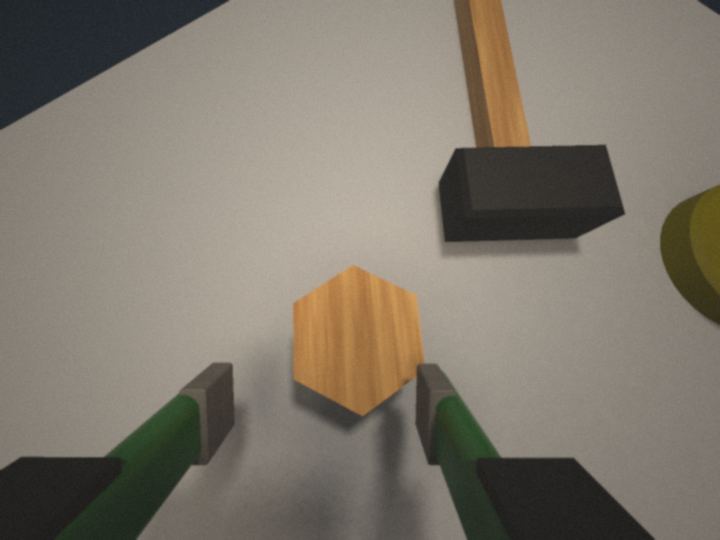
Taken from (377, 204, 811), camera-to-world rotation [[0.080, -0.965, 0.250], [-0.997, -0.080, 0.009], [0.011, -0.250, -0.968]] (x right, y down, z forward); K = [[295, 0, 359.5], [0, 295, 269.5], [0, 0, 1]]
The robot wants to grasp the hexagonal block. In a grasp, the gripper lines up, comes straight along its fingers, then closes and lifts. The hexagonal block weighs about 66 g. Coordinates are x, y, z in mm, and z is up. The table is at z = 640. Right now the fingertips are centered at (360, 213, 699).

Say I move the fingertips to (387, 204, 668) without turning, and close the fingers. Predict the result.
It's held firmly, and lifts cleanly.
